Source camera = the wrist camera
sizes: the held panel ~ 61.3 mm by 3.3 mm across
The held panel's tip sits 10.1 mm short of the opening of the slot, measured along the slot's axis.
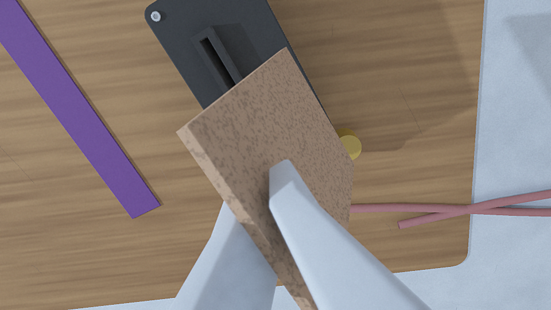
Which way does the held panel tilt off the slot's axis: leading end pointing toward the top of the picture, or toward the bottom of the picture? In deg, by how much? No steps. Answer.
3° up
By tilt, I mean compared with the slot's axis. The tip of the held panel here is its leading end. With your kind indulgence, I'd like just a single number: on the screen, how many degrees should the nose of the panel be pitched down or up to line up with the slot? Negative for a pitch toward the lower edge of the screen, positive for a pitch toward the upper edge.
-3°
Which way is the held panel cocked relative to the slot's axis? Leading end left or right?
right
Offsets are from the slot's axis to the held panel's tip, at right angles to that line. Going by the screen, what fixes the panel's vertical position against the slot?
Bring it higher
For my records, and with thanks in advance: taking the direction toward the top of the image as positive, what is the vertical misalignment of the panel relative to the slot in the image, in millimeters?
-2.3 mm
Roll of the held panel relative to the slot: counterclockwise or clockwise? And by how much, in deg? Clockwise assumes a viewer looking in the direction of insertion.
3° counterclockwise
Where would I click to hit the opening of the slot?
[240, 99]
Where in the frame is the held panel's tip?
[318, 109]
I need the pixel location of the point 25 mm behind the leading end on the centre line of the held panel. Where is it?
[310, 128]
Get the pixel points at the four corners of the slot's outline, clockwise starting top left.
[200, 41], [207, 37], [275, 151], [269, 154]
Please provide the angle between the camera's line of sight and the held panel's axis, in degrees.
19
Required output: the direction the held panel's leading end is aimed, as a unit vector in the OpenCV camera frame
[0.22, -0.41, 0.89]
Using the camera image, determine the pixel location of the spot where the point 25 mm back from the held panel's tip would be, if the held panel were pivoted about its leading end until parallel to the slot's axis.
[326, 125]
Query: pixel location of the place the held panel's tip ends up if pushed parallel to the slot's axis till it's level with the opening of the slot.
[316, 103]
